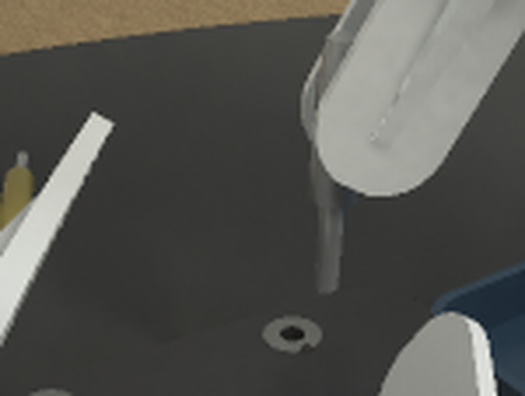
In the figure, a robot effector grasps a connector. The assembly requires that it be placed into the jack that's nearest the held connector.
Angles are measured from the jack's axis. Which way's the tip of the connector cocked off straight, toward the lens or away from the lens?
Away

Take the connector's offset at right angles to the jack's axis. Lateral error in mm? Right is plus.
5.6 mm

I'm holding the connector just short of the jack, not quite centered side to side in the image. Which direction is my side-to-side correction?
Leftward.

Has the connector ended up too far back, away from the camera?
Yes

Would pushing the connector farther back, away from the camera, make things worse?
Yes
